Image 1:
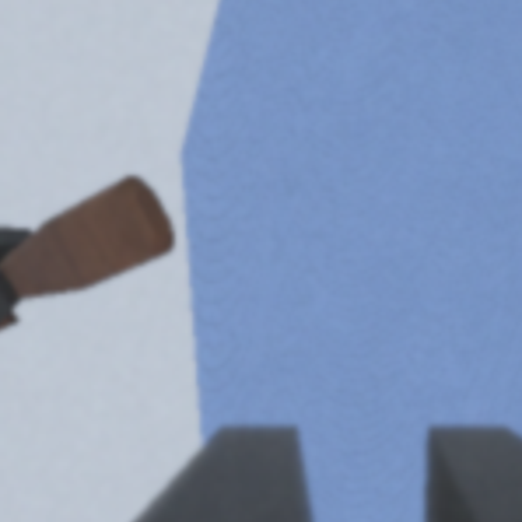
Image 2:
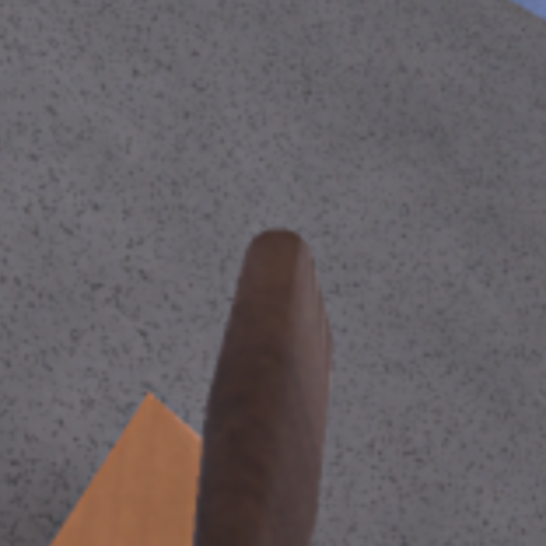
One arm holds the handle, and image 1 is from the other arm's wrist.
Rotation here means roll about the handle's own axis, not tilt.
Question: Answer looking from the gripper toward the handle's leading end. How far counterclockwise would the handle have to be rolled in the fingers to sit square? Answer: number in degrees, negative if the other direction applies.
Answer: -16
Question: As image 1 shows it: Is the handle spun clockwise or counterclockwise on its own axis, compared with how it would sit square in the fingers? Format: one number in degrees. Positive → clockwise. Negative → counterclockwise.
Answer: +16
